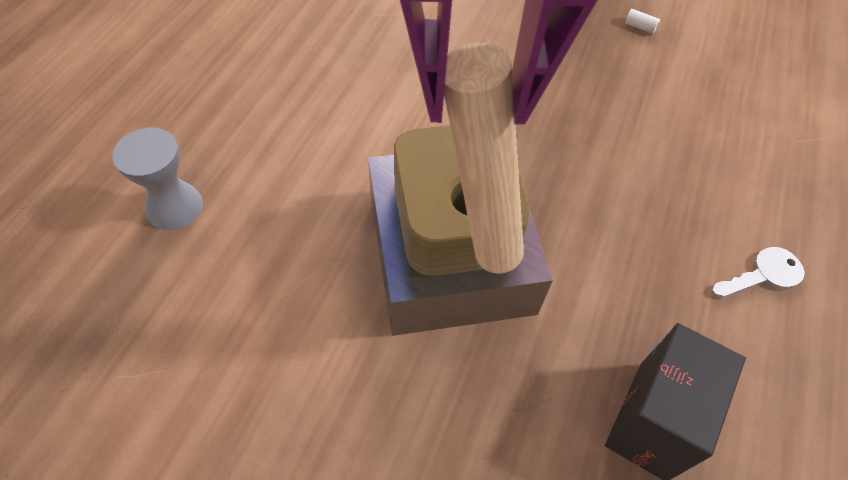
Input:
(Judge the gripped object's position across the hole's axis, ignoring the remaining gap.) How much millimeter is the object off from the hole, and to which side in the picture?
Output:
13.1 mm to the right

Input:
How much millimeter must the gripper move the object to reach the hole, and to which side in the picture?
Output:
13.1 mm to the left

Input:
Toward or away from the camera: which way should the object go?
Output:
Away from the camera

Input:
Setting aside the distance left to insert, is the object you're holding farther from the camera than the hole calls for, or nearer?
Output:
Nearer

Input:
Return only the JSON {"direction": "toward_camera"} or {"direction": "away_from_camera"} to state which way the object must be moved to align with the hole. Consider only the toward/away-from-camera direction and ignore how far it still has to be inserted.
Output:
{"direction": "away_from_camera"}

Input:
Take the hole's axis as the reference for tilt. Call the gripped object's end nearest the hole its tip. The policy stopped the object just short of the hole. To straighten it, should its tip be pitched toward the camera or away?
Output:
Its tip should be pitched toward the camera.

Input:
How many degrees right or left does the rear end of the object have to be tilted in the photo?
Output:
11° right.

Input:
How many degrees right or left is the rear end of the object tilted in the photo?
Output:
11° left.

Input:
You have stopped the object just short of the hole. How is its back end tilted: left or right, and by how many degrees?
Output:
Left, 11°
